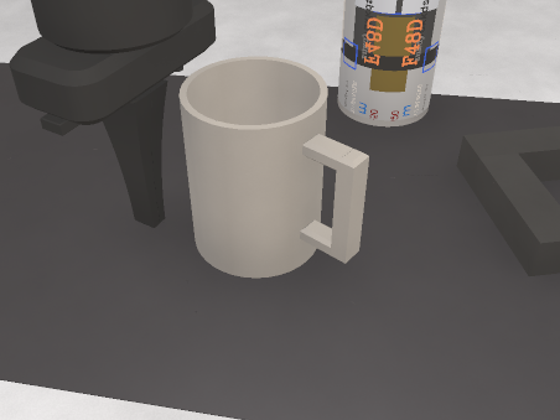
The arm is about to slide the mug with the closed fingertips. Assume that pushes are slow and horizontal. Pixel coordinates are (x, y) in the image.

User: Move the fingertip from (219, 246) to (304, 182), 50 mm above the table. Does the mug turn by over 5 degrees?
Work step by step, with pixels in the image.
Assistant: In the image, it goes mostly right.
The center of mass is at (264, 180). Projected to the push's height, it's at (264, 164).
The push's line passes below the center of mass.
Pushing right, below the center of mass, turns it counterclockwise.
Answer: Yes.
